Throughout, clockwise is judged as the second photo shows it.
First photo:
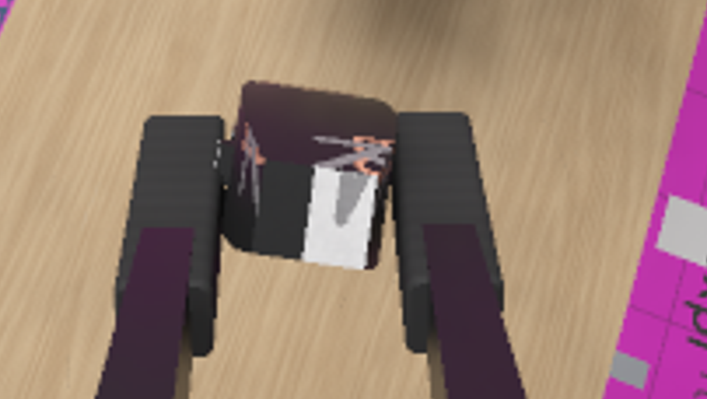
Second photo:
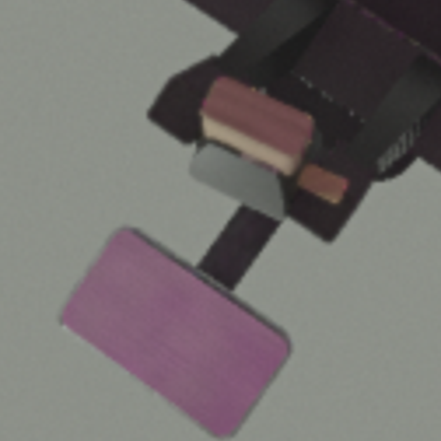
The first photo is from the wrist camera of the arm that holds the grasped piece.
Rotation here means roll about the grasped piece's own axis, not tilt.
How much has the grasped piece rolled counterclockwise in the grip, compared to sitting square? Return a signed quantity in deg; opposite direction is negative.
+9
